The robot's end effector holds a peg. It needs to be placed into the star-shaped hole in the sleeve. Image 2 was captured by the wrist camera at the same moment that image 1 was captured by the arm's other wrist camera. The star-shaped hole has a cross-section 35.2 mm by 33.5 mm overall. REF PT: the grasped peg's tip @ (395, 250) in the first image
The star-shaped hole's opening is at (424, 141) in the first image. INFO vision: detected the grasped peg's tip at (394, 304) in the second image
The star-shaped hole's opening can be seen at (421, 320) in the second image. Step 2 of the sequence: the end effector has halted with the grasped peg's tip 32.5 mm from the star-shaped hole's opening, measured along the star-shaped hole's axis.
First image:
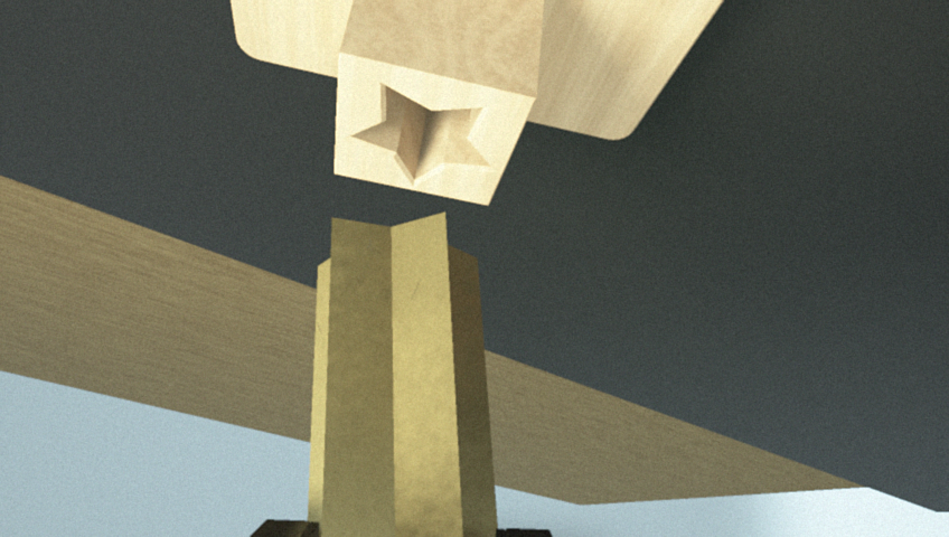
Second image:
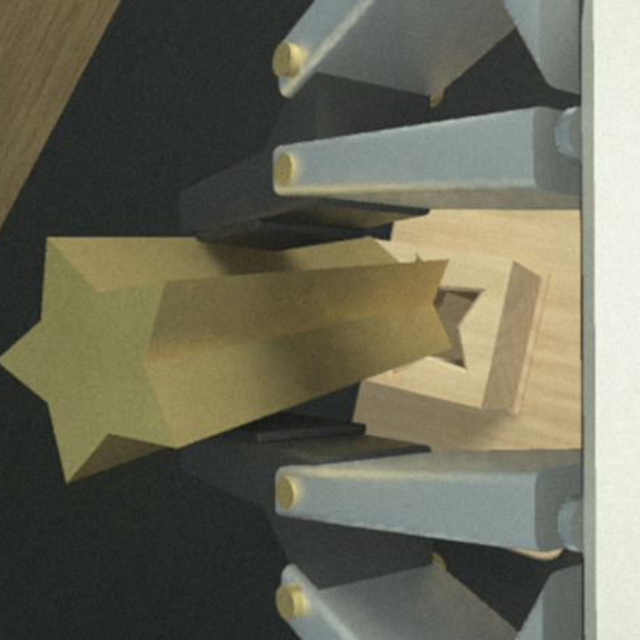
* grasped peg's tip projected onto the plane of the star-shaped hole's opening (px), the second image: (436, 315)
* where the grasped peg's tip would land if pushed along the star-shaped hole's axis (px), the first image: (417, 128)
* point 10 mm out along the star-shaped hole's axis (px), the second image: (409, 317)
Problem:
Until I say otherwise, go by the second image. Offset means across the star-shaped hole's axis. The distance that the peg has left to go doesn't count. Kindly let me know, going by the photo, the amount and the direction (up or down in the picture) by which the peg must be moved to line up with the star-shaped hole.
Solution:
Down, 2.3 mm
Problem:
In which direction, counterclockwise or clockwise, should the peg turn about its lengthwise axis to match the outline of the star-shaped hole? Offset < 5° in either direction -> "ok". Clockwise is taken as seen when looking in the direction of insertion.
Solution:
clockwise
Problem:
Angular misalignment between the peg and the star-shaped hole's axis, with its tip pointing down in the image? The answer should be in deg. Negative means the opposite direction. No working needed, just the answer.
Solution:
-10
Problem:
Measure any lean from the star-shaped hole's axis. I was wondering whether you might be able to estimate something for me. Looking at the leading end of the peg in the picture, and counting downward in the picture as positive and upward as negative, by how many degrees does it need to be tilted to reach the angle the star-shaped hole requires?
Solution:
+10°
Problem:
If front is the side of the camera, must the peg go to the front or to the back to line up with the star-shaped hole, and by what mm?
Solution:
To the back, 3.9 mm.
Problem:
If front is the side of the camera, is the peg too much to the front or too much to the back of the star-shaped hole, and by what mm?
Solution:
Too much to the front, 3.9 mm.
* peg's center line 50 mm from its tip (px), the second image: (295, 323)
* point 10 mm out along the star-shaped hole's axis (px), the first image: (418, 175)
